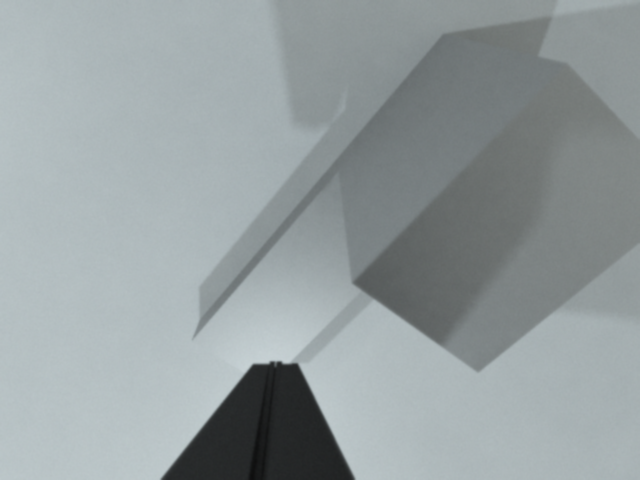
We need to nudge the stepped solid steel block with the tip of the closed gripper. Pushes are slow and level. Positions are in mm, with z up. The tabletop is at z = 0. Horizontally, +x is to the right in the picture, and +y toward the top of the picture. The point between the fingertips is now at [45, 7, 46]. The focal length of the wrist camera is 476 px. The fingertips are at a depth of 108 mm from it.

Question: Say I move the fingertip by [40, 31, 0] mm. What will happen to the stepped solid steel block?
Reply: It slides, and turns counterclockwise by about 20° (seen from above).

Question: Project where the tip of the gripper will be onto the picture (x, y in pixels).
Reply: [472, 270]

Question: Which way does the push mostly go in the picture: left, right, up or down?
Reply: right

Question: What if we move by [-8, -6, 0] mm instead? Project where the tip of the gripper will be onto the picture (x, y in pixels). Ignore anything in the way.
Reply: [245, 409]

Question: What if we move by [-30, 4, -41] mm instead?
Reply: [188, 282]
